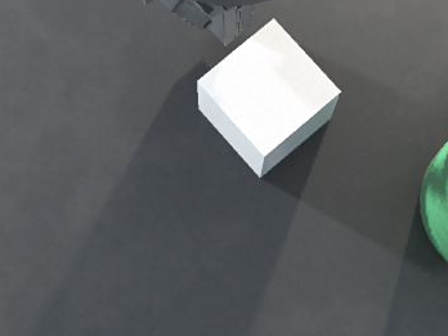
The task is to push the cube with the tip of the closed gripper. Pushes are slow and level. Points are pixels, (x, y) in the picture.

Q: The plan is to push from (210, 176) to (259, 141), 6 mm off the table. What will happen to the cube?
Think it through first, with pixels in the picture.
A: In the picture, it goes mostly right.
The center of mass is at (266, 100). Projected to the push's height, it's at (265, 110).
The push's line passes below the center of mass.
Pushing right, below the center of mass, turns it counterclockwise.
Answer: It slides, and turns counterclockwise by about 5° (seen from above).
